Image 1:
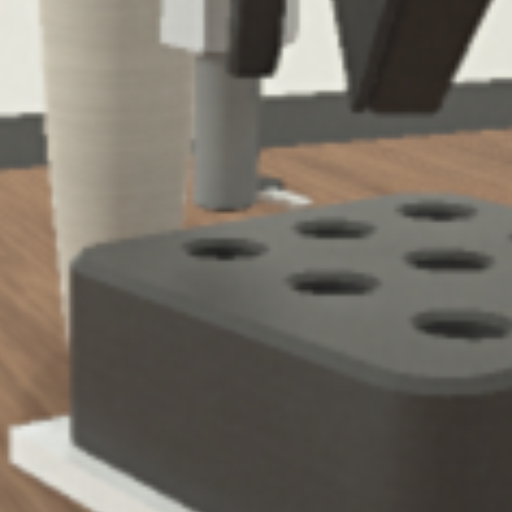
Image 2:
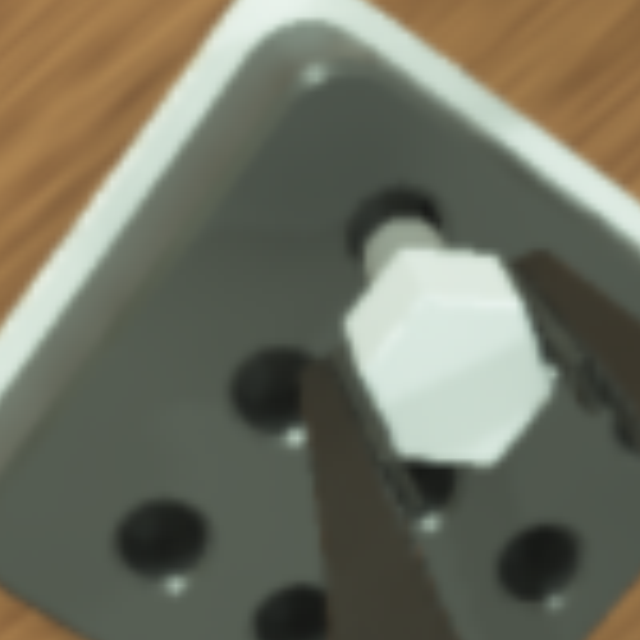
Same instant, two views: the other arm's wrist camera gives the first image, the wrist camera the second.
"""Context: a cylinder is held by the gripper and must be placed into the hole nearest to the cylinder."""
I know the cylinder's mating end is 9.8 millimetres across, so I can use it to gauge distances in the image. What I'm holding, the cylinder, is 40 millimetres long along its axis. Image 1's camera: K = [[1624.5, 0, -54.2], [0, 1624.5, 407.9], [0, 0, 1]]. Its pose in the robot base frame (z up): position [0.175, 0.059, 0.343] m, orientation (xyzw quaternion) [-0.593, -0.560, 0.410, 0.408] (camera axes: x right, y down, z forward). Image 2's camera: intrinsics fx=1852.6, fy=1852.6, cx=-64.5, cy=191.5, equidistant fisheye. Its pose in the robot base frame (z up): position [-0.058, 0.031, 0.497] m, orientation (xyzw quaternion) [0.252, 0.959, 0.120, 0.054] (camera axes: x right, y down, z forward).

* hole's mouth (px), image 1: (223, 248)
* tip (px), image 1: (224, 204)
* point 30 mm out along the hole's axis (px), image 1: (228, 50)
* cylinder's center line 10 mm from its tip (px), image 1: (226, 139)
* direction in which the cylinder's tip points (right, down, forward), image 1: [0.04, 0.92, 0.39]
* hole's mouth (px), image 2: (400, 237)
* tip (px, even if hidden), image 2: (404, 257)
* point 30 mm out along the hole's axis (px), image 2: (454, 316)
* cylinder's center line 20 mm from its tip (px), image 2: (429, 314)
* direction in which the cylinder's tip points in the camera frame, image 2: [0.10, -0.28, 0.96]
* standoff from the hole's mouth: 7 mm
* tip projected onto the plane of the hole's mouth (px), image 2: (392, 240)
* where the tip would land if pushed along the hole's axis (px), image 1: (223, 249)

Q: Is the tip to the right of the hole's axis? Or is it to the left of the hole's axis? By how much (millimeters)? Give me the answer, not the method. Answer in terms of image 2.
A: 1 mm left
